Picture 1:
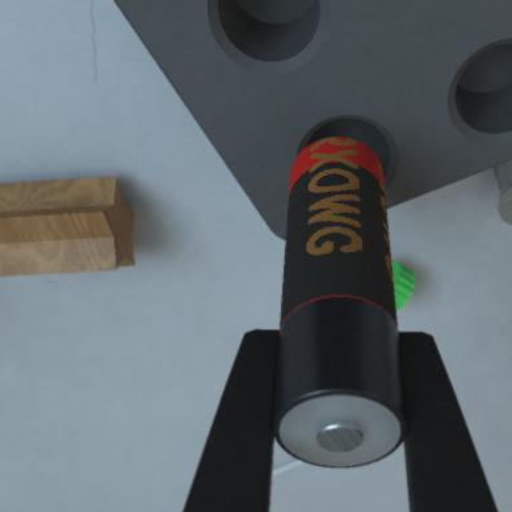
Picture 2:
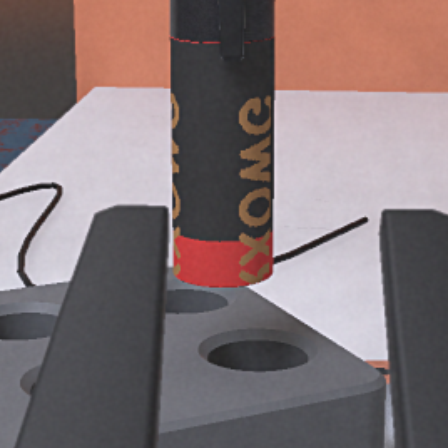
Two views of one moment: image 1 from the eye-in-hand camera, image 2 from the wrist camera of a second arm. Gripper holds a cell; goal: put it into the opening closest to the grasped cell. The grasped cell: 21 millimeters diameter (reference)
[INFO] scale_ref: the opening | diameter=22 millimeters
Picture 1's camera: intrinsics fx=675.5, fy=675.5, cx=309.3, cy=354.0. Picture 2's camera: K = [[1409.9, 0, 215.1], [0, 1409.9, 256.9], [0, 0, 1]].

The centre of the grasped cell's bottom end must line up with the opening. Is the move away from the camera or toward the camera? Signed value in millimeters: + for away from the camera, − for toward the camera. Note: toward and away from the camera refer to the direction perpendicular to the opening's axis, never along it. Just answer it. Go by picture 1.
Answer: 7.5
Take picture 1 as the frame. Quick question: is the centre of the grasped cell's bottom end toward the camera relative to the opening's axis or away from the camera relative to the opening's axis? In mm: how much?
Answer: 7.5 mm toward
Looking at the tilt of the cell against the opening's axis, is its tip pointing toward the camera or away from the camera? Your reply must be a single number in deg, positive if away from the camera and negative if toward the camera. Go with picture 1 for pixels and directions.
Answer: 0
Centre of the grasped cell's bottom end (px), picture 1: (336, 178)
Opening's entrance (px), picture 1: (347, 162)
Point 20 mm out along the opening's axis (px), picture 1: (348, 210)
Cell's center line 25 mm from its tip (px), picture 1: (337, 249)
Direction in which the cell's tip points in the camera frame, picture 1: [0.02, -0.74, 0.67]
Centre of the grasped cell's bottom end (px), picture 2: (223, 273)
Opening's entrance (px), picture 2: (257, 349)
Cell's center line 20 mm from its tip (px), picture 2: (222, 180)
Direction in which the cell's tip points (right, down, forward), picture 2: [0.00, 0.96, 0.30]
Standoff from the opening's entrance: 18.2 mm
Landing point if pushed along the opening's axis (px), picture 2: (223, 354)
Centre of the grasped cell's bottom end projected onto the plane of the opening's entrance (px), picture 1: (336, 135)
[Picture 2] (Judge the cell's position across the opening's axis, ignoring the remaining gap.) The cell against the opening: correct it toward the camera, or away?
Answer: away
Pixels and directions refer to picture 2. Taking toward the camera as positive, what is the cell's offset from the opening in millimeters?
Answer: 2.9 mm
